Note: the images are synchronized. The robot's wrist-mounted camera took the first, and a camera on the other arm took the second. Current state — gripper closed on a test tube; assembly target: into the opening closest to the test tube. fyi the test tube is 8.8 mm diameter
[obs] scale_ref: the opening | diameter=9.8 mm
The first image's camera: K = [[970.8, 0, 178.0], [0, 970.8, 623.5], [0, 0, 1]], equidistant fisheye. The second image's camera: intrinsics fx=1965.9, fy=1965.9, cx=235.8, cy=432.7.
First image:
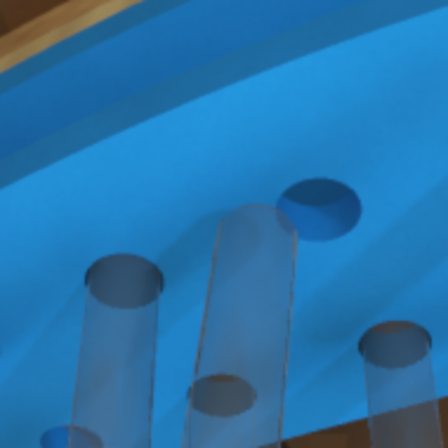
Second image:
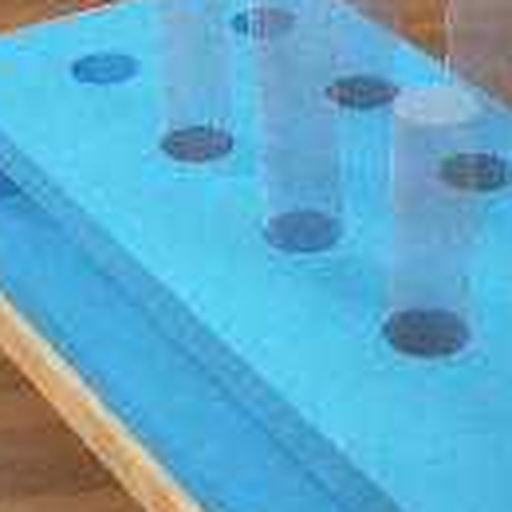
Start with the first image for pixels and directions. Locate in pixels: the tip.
x=257, y=231
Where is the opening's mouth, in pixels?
x=318, y=210
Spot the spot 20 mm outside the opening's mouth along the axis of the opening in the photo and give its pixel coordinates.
x=329, y=340
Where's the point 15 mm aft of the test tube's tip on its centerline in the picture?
x=246, y=324
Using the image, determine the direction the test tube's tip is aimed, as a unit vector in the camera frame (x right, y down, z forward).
[0.13, -0.88, 0.46]
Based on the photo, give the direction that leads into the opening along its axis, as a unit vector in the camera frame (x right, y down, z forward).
[0.03, -0.91, 0.42]
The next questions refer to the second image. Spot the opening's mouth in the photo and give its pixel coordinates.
x=303, y=231
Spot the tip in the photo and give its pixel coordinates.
x=304, y=230
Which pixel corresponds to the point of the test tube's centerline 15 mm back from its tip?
x=297, y=122
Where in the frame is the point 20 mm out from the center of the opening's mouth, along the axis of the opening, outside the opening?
x=301, y=81
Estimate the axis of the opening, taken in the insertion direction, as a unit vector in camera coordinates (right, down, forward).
[0.03, 0.79, 0.61]
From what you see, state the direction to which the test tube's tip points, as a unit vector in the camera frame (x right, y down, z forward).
[0.08, 0.73, 0.68]
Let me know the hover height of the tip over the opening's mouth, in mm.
4
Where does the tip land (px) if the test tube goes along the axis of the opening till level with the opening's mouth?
x=305, y=262
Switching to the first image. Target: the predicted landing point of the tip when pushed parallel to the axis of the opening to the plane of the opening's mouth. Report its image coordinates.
x=257, y=206
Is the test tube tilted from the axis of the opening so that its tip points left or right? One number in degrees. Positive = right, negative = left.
5.1
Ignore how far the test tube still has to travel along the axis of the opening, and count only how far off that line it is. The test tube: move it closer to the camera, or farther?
Farther
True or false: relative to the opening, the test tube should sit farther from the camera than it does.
True
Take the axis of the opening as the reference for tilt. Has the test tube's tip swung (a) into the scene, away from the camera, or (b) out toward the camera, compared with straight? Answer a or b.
a
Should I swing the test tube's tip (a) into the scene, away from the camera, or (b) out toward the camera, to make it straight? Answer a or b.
b
